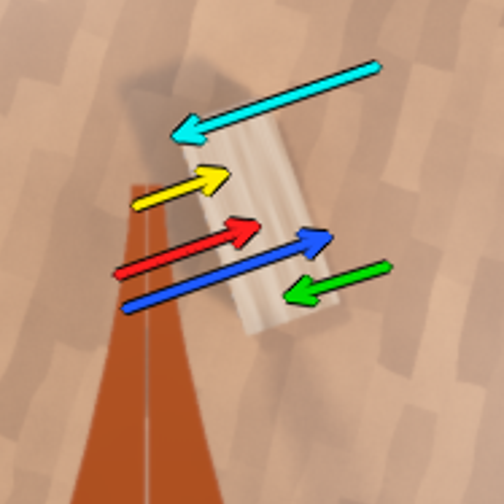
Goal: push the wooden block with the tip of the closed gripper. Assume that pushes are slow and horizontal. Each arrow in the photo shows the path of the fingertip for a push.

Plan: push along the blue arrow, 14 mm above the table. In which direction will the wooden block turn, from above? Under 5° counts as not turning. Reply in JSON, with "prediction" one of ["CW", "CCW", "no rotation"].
{"prediction": "CCW"}
